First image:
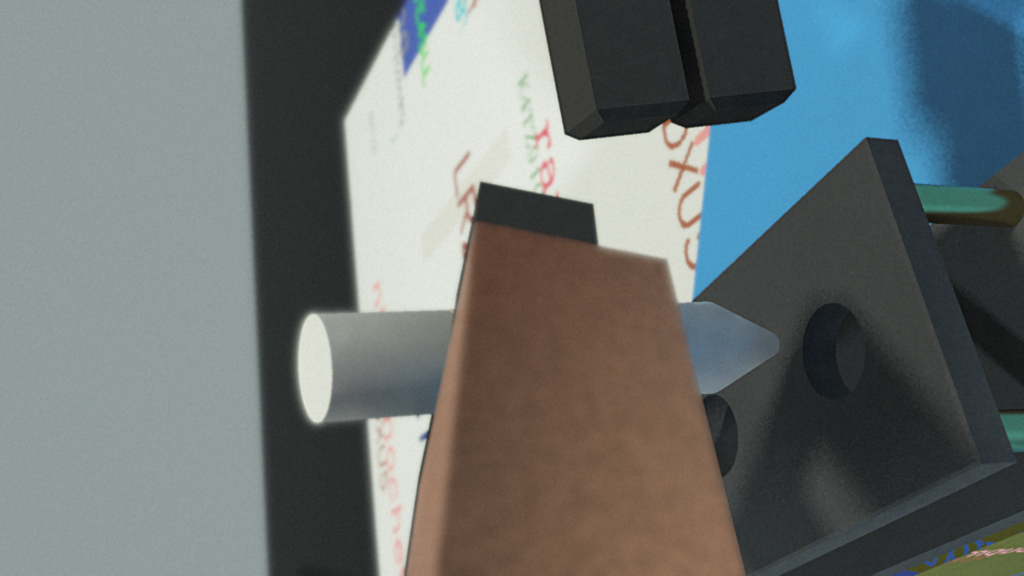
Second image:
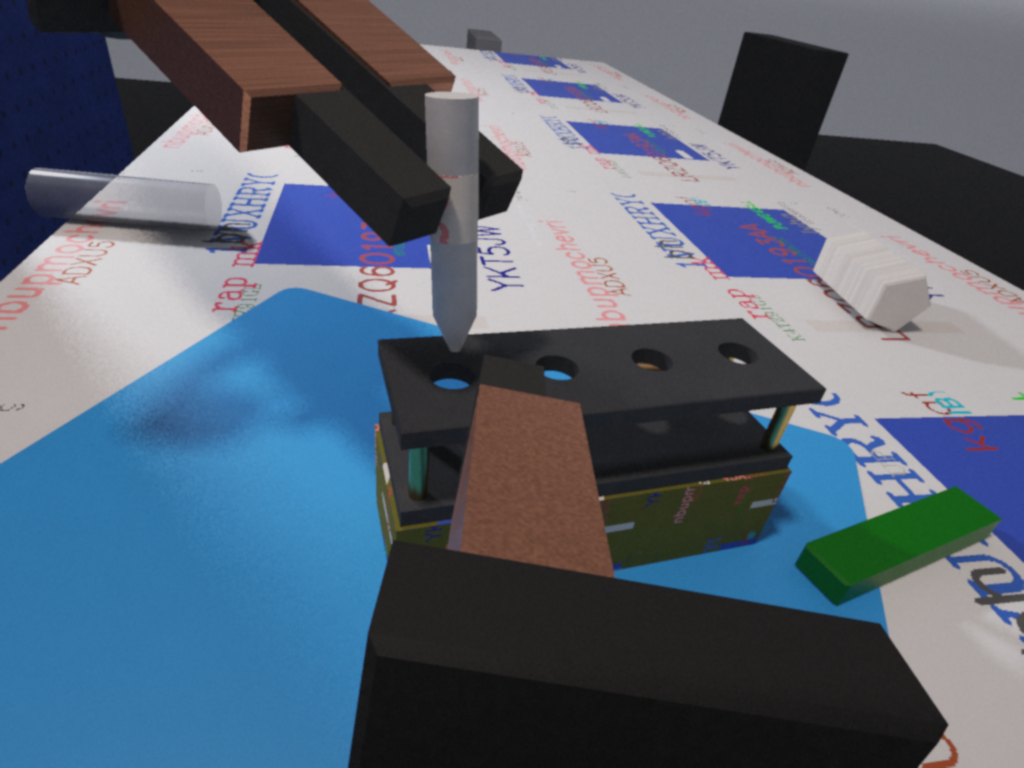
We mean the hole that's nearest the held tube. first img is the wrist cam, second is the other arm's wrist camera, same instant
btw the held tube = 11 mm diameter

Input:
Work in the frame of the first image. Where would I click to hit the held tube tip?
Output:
(772, 344)
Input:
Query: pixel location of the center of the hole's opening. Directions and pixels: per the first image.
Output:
(832, 351)
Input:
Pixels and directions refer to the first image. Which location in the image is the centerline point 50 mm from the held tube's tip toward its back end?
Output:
(393, 364)
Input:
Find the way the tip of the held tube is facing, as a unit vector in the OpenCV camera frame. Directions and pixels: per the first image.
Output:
[0.89, -0.02, 0.46]
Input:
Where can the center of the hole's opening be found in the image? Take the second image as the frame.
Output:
(452, 375)
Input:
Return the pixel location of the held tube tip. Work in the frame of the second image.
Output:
(455, 349)
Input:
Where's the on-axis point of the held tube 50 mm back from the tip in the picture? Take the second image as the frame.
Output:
(452, 139)
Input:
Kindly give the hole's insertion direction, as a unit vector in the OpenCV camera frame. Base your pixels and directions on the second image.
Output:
[-0.11, 0.81, 0.58]
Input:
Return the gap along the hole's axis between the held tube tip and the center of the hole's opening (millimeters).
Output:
8.7 mm
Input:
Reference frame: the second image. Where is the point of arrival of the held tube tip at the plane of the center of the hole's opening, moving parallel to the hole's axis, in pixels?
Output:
(453, 377)
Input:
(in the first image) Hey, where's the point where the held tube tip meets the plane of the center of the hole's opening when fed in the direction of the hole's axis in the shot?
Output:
(829, 344)
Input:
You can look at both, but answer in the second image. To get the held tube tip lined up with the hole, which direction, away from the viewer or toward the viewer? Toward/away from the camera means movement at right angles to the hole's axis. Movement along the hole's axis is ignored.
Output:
Away
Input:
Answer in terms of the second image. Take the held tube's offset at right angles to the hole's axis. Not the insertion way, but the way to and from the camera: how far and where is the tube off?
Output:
1.0 mm too close to the camera
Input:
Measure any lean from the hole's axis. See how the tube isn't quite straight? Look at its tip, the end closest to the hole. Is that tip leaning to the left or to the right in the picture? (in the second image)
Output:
Right
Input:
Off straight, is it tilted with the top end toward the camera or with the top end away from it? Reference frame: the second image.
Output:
Top away
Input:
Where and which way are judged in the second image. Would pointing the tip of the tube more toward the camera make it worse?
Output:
Yes
